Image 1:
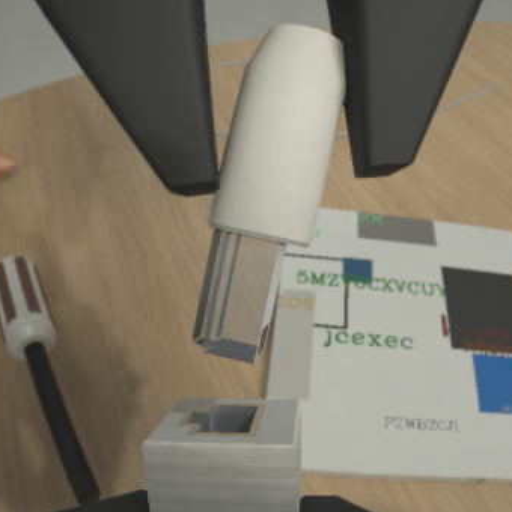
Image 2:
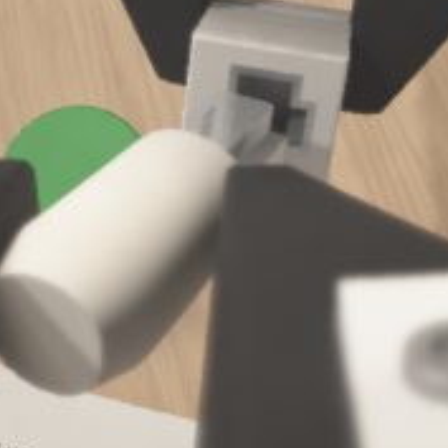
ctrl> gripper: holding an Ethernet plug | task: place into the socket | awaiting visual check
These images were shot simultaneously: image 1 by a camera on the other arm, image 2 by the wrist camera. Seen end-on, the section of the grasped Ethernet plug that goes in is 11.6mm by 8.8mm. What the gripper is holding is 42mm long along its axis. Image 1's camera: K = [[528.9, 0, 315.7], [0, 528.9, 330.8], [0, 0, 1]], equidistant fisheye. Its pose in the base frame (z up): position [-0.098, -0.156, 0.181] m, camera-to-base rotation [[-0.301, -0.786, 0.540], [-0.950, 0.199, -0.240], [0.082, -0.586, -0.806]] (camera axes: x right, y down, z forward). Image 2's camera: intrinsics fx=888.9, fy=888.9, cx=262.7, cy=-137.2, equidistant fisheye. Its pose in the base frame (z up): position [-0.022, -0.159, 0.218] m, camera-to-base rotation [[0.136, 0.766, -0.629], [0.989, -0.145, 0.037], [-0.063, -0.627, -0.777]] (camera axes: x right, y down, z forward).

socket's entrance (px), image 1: (229, 418)
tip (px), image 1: (235, 349)
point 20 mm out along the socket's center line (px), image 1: (225, 273)
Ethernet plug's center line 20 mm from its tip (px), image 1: (267, 199)
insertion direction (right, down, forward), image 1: [0.00, 0.99, 0.16]
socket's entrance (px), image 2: (259, 121)
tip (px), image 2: (238, 141)
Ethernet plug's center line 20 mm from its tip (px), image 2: (165, 216)
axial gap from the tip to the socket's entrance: 10.1 mm
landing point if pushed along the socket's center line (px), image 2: (249, 109)
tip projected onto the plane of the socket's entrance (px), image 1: (238, 421)

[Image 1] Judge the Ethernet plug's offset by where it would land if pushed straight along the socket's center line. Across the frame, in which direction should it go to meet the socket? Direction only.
left

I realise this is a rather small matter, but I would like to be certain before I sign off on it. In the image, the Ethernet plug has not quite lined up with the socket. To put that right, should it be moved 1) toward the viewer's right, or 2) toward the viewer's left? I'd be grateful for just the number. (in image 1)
2

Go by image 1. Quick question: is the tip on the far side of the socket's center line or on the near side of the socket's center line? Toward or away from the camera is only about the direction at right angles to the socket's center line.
near side

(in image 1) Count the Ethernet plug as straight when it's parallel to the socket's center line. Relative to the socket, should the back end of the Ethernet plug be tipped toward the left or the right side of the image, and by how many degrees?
Toward the left side, 13 degrees

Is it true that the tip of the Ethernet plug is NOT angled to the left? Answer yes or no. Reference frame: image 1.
no

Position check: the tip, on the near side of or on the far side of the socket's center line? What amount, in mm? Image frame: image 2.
1.2 mm to the near side

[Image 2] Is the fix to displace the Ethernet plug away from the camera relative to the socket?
Yes

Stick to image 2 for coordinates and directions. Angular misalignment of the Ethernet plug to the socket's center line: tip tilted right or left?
right
